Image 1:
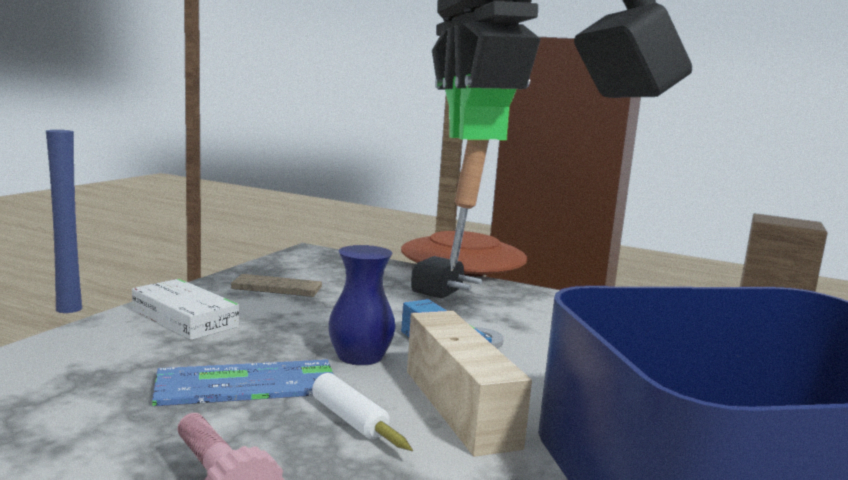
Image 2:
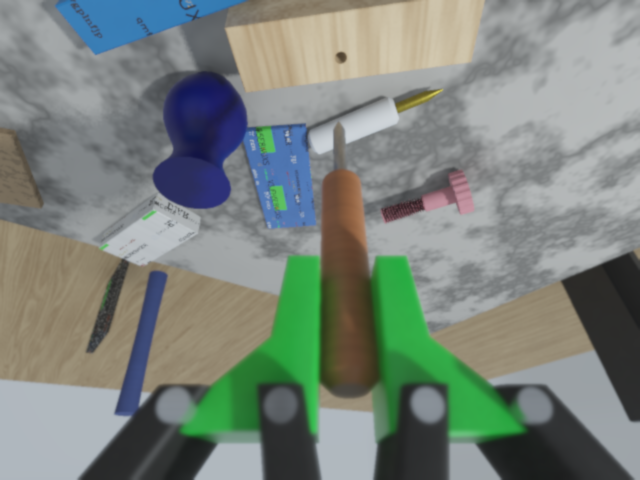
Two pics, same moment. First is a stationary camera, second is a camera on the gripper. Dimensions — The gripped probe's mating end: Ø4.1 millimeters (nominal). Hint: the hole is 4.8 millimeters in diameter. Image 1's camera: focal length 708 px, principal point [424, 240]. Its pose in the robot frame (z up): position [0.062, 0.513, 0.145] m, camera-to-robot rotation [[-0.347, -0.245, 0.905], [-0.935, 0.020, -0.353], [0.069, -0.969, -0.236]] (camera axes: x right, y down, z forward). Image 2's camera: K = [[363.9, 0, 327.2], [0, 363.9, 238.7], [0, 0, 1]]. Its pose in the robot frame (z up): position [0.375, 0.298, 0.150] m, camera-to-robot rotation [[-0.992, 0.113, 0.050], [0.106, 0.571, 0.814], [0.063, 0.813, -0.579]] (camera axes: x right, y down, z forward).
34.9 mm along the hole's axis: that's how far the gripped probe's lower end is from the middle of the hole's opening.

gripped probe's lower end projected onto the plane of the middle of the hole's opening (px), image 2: [331, 66]
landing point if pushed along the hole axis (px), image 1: [446, 336]
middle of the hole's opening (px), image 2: [340, 57]
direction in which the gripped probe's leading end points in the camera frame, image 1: [-0.19, 0.97, 0.14]
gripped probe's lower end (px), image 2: [338, 121]

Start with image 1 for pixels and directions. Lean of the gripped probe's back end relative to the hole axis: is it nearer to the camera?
no

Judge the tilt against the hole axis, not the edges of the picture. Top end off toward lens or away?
away
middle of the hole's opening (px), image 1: [454, 339]

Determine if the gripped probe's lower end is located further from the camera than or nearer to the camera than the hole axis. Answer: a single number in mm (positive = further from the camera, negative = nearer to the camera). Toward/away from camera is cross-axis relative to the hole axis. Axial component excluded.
2.4
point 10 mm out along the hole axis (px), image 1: [455, 320]
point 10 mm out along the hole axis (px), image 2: [343, 72]
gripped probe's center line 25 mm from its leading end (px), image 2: [340, 165]
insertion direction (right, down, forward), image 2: [-0.06, -0.81, 0.58]
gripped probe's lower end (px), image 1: [451, 270]

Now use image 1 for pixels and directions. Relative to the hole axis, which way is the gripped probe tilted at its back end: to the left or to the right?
right
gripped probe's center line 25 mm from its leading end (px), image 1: [461, 222]
